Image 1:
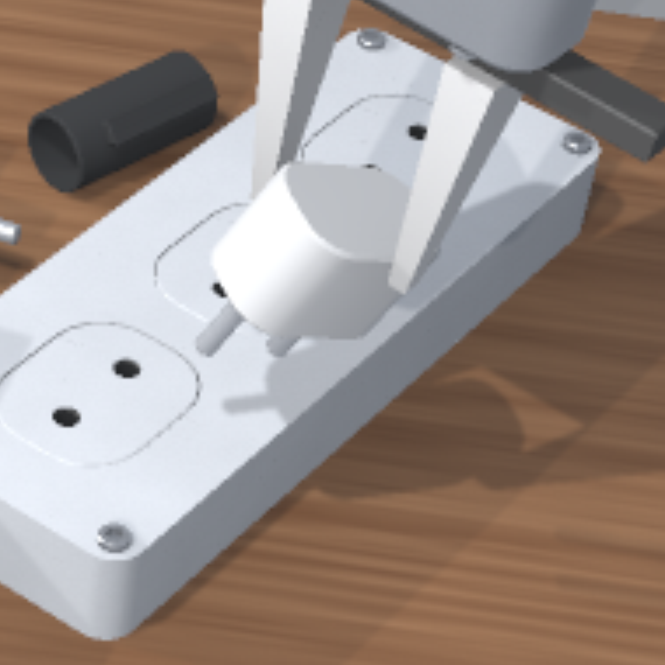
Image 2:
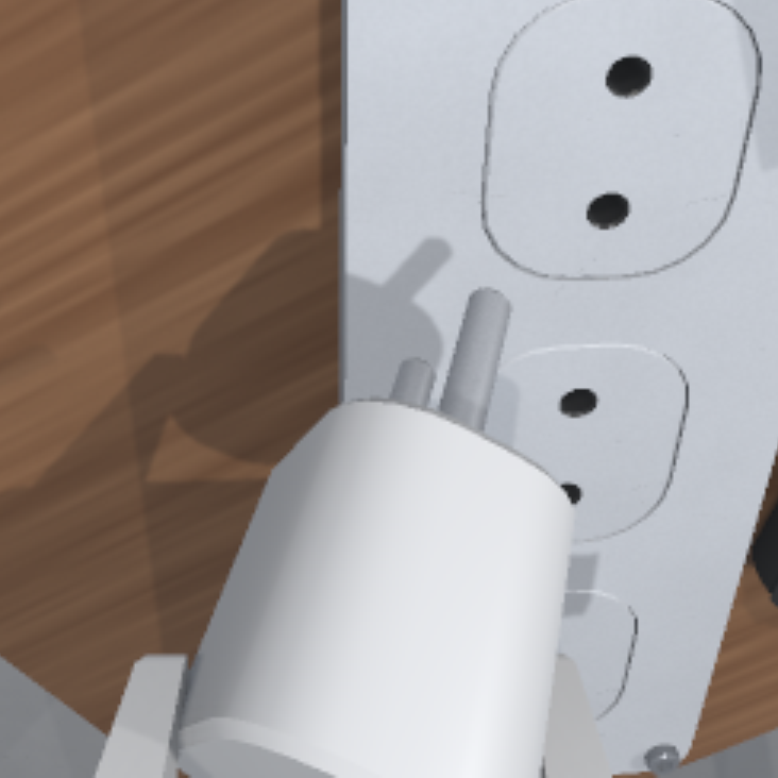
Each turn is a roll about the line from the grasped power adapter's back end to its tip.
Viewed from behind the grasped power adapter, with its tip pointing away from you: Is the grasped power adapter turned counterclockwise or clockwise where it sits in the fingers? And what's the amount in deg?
clockwise, 20 degrees
